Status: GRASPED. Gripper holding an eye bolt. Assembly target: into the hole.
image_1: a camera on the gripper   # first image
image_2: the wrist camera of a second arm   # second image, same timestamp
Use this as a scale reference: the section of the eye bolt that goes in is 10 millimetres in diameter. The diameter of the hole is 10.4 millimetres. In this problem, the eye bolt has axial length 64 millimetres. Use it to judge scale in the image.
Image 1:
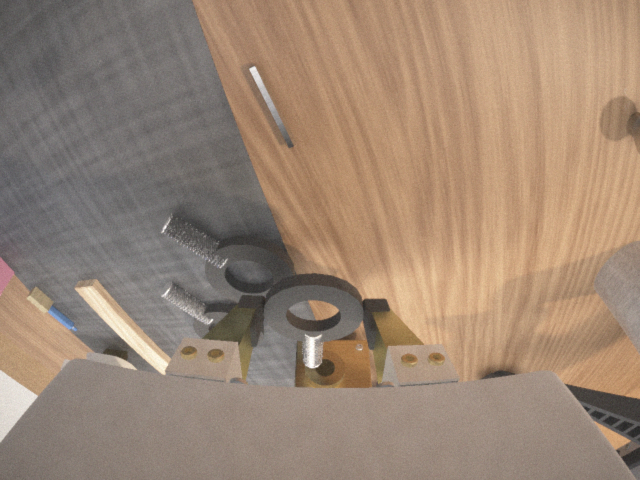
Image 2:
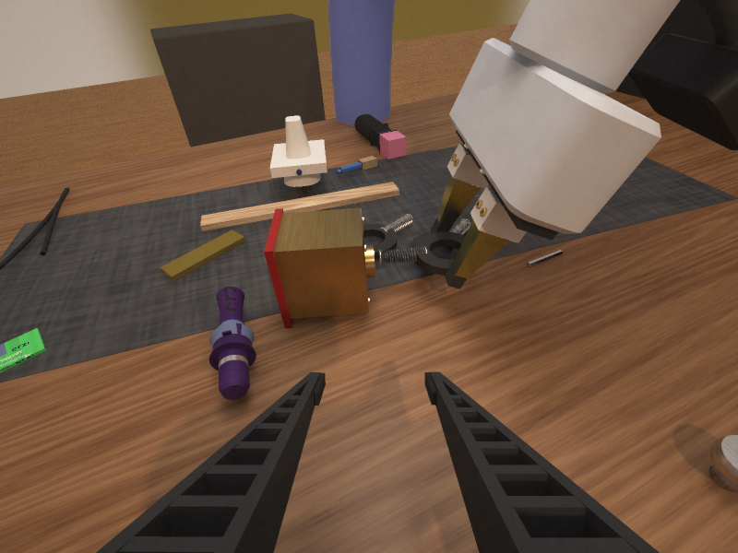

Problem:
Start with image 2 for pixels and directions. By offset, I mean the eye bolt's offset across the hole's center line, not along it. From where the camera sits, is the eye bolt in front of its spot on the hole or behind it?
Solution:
behind
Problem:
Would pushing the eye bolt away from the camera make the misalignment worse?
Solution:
Yes
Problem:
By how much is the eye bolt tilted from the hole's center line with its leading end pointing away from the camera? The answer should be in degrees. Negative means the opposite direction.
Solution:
0
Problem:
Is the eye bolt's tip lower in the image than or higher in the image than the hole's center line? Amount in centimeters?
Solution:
higher, 0.21 cm
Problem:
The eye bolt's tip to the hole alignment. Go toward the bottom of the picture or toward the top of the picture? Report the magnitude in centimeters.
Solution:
down, 0.21 cm
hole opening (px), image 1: (325, 367)
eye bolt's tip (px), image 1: (312, 359)
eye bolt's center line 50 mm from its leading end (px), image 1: (313, 301)
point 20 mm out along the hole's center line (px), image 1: (326, 349)
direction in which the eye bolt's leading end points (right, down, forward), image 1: [-0.03, 0.74, 0.67]
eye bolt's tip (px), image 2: (379, 257)
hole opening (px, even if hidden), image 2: (374, 260)
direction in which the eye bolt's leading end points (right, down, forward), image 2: [-1.00, 0.07, -0.01]
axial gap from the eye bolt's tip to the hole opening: 0.39 cm
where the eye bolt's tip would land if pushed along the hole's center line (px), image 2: (373, 257)
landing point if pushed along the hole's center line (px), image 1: (312, 363)
